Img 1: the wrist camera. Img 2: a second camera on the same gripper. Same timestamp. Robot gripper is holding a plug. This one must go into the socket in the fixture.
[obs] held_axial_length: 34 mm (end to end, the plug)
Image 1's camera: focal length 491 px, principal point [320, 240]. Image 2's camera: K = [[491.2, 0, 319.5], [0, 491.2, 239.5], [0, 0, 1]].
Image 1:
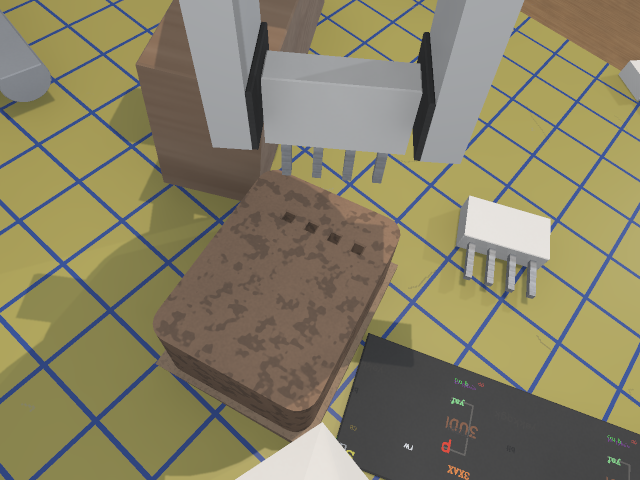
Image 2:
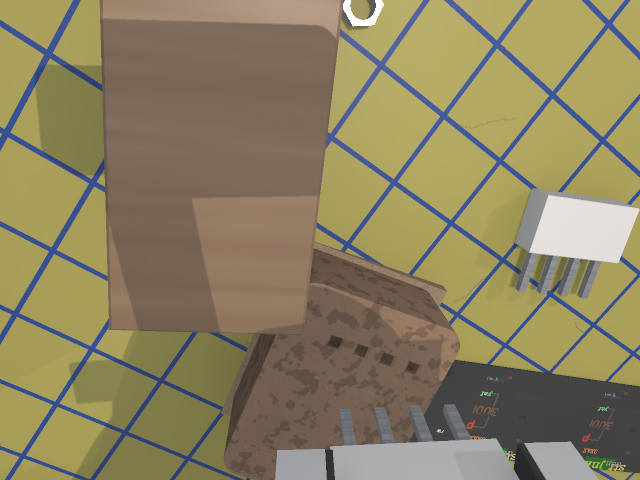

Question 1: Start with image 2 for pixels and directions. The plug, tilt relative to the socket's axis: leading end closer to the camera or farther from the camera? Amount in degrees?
0 degrees

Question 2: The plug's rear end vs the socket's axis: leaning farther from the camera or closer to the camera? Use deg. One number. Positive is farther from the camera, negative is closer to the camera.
0

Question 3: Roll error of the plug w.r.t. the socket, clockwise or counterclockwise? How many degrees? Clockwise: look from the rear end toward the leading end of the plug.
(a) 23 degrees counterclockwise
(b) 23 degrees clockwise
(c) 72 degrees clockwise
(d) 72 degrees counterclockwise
a

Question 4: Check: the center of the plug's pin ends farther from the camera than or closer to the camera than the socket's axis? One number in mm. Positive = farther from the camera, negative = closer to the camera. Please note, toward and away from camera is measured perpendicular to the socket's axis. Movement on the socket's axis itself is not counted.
-1.2

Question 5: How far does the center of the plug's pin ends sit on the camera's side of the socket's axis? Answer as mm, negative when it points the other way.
+1.2
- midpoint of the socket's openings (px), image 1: [322, 232]
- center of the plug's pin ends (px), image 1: [331, 175]
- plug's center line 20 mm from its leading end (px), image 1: [337, 120]
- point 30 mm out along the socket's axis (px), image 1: [329, 169]
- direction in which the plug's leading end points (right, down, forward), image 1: [-0.05, 0.53, 0.85]
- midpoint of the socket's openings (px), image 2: [374, 356]
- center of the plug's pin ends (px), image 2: [397, 411]
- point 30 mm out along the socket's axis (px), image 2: [397, 429]
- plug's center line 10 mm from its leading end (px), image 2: [406, 442]
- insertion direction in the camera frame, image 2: [-0.06, -0.32, 0.95]
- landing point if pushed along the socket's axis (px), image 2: [377, 351]
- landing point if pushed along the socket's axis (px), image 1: [325, 228]
